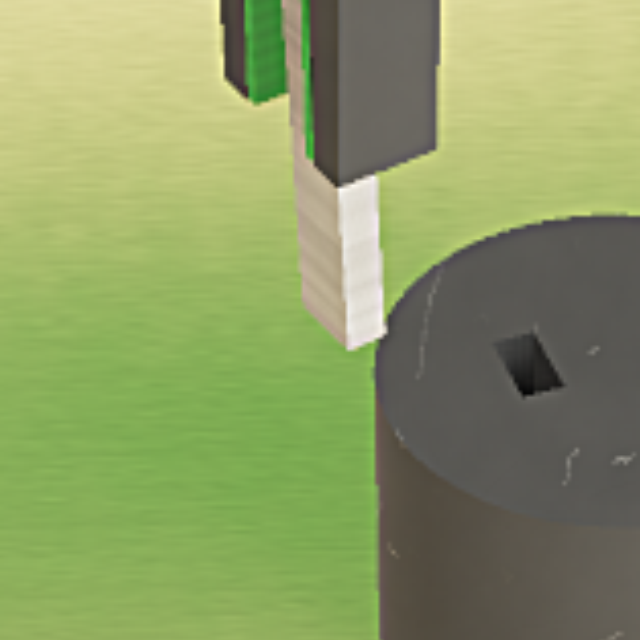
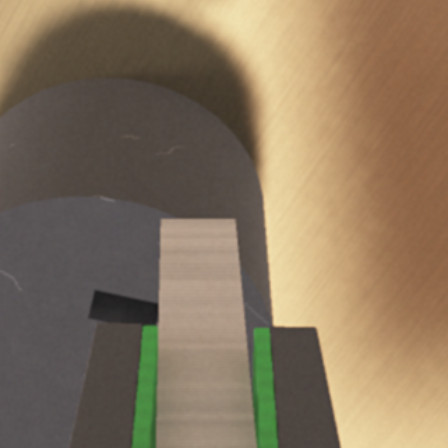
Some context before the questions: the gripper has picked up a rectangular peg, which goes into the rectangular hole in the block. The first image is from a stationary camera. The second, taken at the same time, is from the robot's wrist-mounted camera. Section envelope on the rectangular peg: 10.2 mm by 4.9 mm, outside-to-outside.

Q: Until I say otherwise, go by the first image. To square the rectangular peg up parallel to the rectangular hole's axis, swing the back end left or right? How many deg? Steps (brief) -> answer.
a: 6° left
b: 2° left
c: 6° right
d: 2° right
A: Tip at (343, 323)
10 mm back along its center line: (339, 255)
If it were straight, that would be at (342, 255)
The difference has a component of 2.7 px left
At about 8.75 px/mm, that's 2.7 / 8.75 = 0.3 mm
Its back end leans asin(0.3 / 10) = 2° that way, so its tip points right
So: d
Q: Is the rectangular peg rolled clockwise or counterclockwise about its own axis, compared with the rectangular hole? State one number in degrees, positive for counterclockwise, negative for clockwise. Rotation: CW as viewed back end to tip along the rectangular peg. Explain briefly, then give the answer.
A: Across its tip, its midline runs from (329, 329) to (358, 317)
Matched to the rectangular hole, that would run from (327, 327) to (359, 319)
So it's rolled about 13° counterclockwise
So: 13
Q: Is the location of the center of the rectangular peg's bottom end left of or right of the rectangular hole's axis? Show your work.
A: Tip at (343, 323), rectangular hole at (528, 364)
Gap along the axis ≈ 7.1 mm
Pushed straight in, it lands at (345, 370)
Its miss has a component of 183.2 px left
Scale that way ≈ 8.55 px/mm
Offset = 183.2 / 8.55 = 21.4 mm
So: left
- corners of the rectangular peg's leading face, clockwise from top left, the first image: (308, 309), (337, 297), (379, 337), (350, 350)
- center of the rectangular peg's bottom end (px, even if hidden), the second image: (197, 232)
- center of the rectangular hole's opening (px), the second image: (125, 311)
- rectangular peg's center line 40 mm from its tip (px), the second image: (205, 435)
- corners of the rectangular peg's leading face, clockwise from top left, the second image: (164, 220), (231, 220), (230, 244), (164, 244)
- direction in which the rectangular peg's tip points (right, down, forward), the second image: [0.00, -0.34, 0.94]
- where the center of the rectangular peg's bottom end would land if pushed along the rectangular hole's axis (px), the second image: (198, 205)
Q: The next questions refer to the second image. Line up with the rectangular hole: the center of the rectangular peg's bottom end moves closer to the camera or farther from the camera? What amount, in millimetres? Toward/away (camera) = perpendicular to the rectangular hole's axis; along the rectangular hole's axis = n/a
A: farther, 19.2 mm
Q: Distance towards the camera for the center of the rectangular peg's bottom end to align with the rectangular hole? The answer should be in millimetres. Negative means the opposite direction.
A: -19.2
